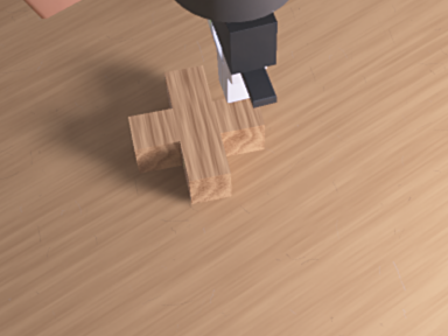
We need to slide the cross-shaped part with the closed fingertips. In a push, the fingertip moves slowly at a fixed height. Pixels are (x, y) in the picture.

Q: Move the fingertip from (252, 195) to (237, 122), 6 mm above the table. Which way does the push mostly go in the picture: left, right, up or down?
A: up

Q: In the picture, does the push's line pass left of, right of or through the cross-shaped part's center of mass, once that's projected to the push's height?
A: Right of it

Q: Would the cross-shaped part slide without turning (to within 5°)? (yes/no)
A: no
